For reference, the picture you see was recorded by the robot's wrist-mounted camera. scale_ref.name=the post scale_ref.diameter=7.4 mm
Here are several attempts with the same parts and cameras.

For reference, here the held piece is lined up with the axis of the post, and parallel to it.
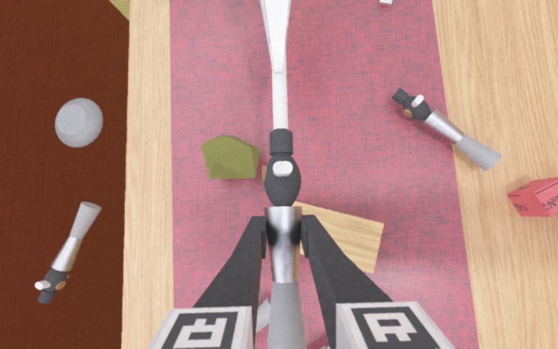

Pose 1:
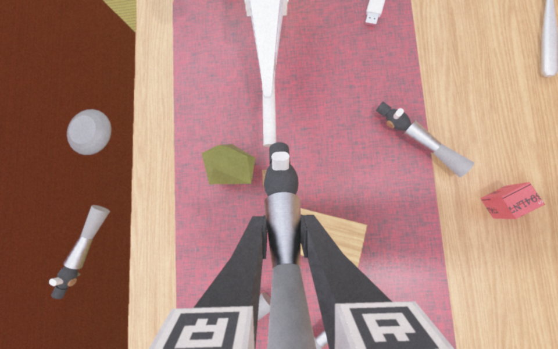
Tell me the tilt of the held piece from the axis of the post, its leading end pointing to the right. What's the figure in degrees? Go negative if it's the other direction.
-1
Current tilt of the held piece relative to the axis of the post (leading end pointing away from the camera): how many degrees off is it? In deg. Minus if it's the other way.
30
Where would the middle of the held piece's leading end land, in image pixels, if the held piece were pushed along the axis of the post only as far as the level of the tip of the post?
(278, 143)

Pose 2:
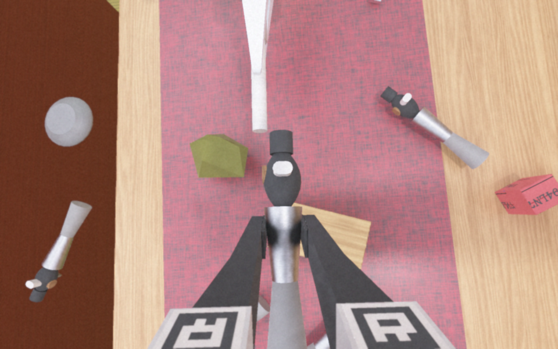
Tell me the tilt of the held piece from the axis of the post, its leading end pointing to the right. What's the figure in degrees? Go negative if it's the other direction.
0
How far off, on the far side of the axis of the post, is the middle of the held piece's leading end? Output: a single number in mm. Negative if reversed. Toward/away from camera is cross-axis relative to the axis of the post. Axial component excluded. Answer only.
-0.5
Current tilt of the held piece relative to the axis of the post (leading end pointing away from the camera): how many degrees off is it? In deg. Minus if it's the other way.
1
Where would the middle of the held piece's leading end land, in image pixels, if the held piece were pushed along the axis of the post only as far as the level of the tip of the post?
(280, 130)

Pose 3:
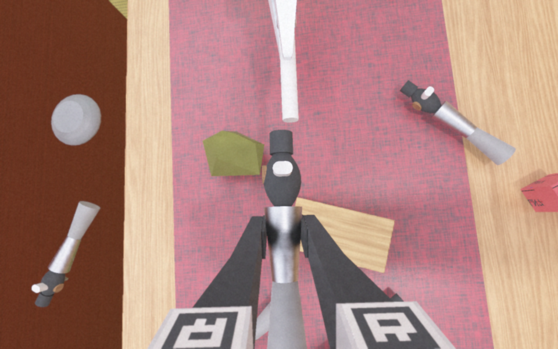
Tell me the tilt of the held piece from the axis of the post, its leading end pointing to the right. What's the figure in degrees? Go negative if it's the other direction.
1
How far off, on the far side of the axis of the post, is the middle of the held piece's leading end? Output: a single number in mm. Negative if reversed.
10.4
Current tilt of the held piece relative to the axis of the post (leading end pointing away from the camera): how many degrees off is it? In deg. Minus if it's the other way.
0
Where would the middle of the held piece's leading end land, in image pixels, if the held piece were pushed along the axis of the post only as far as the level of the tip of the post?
(280, 126)

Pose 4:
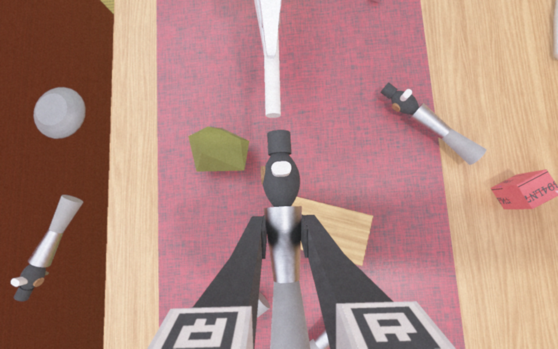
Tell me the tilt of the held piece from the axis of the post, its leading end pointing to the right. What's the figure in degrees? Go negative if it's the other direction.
-1
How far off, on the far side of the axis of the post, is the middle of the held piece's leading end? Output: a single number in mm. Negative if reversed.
3.5
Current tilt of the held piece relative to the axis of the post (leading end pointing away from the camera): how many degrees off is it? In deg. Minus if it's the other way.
0
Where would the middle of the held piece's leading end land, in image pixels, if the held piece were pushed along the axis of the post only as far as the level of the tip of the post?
(278, 117)

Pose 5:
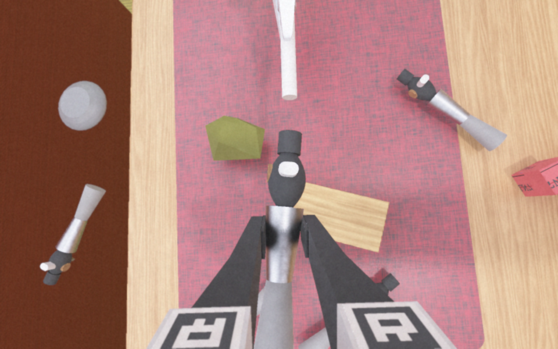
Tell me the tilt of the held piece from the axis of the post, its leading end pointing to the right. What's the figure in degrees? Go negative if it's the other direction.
6
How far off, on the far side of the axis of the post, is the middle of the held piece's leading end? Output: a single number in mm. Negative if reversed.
2.0
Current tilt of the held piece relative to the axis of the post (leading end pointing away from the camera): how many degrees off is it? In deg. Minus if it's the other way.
0
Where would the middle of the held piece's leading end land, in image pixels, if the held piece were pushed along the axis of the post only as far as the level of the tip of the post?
(289, 98)

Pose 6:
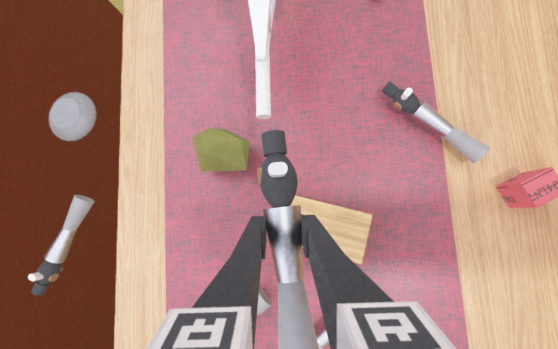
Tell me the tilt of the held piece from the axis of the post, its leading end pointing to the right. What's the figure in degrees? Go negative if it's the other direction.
-5
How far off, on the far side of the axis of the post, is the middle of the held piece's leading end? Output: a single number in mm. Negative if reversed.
-2.1
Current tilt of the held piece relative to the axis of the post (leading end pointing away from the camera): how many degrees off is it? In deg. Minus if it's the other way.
-1
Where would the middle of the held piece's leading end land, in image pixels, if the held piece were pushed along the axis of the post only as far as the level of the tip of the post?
(272, 115)

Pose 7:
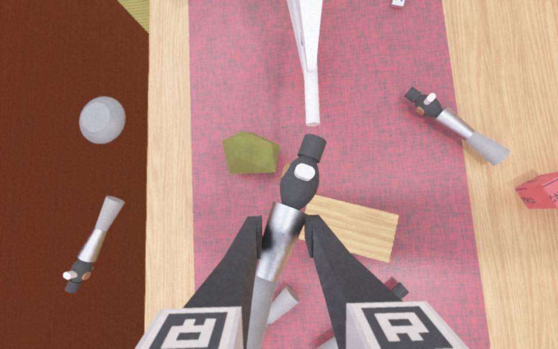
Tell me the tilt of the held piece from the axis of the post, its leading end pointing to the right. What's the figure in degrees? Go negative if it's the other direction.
22
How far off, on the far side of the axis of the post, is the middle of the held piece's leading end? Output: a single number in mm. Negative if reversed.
-12.0
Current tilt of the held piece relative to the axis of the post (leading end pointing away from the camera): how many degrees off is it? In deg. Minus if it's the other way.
4
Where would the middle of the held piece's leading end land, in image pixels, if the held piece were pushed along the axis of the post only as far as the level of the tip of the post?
(314, 117)
